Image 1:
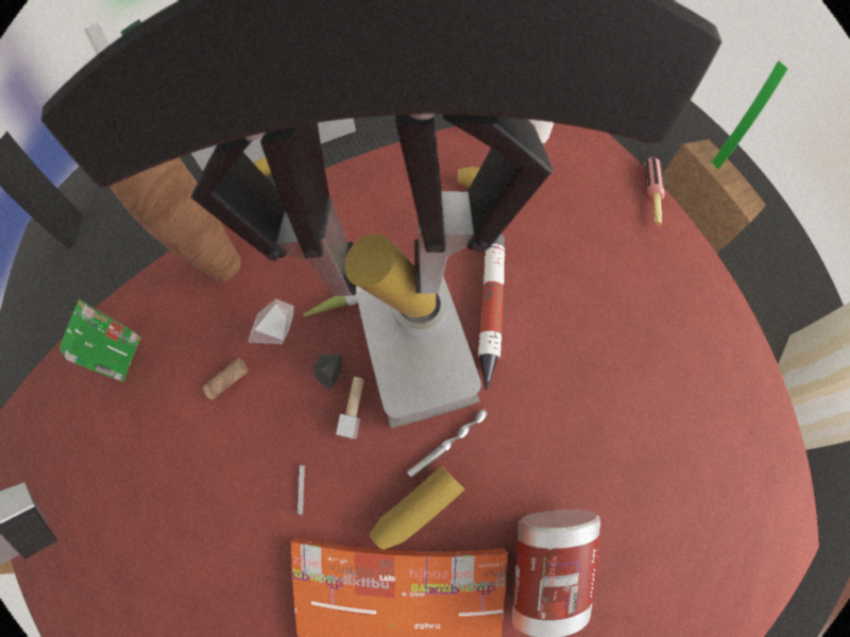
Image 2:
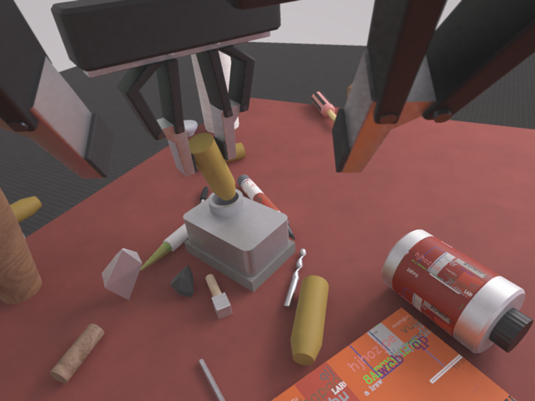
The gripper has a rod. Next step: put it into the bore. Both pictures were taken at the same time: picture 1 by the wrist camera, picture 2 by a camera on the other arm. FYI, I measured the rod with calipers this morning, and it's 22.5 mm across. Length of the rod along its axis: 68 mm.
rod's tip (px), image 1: (423, 303)
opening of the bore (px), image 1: (419, 303)
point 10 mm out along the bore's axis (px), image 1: (419, 296)
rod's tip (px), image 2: (228, 194)
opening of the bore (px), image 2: (225, 197)
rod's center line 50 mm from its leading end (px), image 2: (208, 158)
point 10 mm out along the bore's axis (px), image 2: (223, 188)
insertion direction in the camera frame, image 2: [0.08, 0.81, 0.58]
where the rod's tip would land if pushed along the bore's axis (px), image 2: (228, 197)
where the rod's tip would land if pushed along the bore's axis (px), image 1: (423, 306)
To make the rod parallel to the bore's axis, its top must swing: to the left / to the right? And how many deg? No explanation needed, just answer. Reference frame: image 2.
right, 13°
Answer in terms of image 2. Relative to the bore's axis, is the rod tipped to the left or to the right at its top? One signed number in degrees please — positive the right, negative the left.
-13
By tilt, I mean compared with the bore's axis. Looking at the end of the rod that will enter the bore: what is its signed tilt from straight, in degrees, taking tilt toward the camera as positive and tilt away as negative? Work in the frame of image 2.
-16°
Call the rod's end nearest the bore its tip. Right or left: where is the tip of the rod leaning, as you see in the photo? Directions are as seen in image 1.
right
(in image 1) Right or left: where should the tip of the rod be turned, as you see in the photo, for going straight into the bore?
left
